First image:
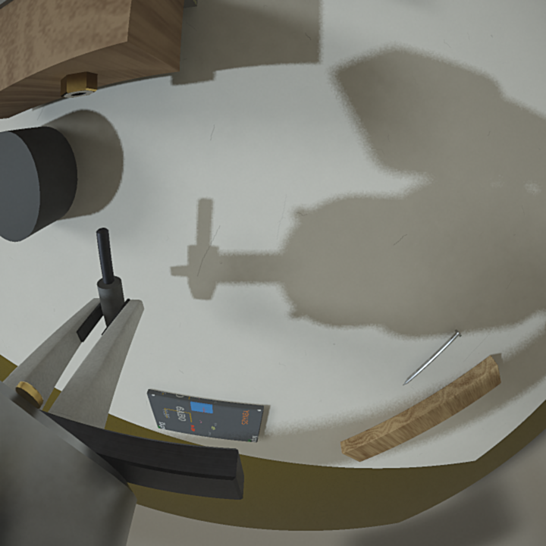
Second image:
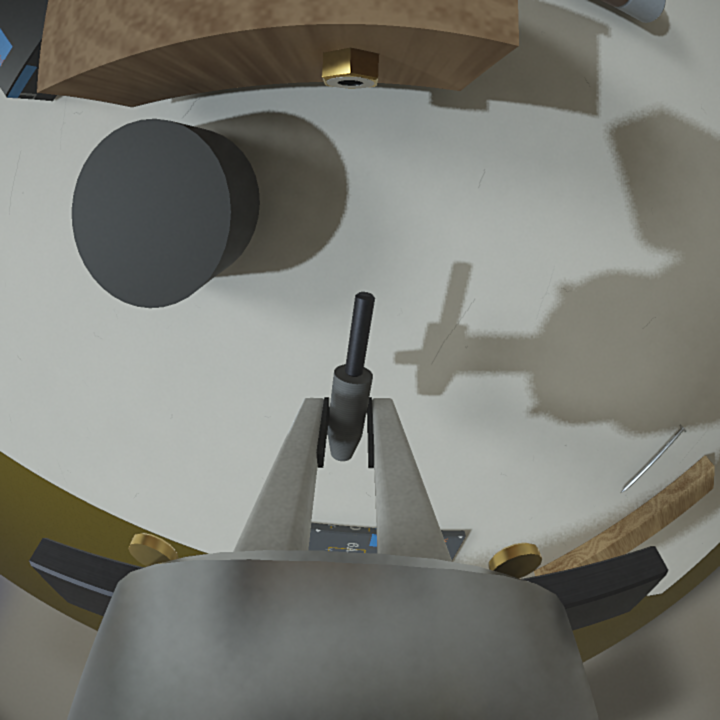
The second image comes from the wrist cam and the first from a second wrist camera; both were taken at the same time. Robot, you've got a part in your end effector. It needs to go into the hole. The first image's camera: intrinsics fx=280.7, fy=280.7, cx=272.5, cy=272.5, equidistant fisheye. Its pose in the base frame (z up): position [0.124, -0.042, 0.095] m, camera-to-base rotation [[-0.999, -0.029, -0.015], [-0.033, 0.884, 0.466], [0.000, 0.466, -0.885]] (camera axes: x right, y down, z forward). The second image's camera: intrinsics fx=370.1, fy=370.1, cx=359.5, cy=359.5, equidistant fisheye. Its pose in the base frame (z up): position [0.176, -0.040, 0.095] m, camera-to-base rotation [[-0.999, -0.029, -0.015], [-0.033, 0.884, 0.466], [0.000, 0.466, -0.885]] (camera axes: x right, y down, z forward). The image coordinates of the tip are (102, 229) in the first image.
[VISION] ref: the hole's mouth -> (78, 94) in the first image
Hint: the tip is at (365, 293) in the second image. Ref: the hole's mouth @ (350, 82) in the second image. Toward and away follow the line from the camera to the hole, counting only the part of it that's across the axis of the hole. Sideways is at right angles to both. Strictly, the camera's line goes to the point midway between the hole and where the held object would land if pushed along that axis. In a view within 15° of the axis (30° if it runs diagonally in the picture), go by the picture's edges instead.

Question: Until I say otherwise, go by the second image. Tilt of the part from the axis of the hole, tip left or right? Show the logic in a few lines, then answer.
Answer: Tip at (365, 293)
30 mm back along its center line: (346, 417)
If it were straight, that would be at (360, 419)
The difference has a component of 13.5 px left
At about 4.31 px/mm, that's 13.5 / 4.31 = 3.1 mm
Its back end leans asin(3.1 / 30) = 6° that way, so its tip points right
Answer: right

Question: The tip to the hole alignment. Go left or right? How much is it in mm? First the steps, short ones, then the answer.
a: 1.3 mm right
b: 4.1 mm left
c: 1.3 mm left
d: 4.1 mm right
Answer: Tip at (365, 293), hole at (350, 82)
Gap along the axis ≈ 40.3 mm
Pushed straight in, it lands at (373, 83)
Its miss has a component of 23.5 px right
Scale that way ≈ 5.7 px/mm
Offset = 23.5 / 5.7 = 4.1 mm
Answer: b

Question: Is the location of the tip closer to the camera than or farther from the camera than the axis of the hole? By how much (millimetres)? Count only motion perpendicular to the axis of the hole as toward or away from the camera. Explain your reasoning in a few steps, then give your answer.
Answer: The second image: tip at (365, 293), hole at (350, 82)
The first image: tip at (102, 229), hole at (78, 94)
Let g be the gap along the axis, d the offset away from the second image's camera, and s the offset to the right in the second image
s ≈ 4.1 mm
In the second image it looks 38.9 mm out along the axis: 0.97 g + 0.26 d - 0.01 s = 38.9
In the first image it looks 3.2 mm across the axis (right is positive): 0.61 d + 0.79 s = 3.2
Solving: g = 40.2 mm, d = -0.1 mm
Answer: closer, 0.1 mm
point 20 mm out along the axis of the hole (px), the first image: (81, 162)
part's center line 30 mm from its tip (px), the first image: (114, 312)
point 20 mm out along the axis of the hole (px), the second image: (346, 187)
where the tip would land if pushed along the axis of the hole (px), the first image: (90, 90)

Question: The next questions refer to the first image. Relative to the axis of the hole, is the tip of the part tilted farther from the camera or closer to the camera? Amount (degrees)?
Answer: closer, 4°
